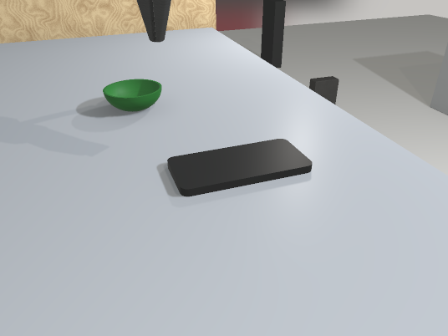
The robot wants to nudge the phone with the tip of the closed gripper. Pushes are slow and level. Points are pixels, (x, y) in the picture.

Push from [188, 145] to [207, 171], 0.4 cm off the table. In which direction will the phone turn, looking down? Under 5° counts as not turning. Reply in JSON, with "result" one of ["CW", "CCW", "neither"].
{"result": "CCW"}

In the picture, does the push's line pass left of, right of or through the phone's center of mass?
Left of it

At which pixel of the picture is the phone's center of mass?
[238, 164]
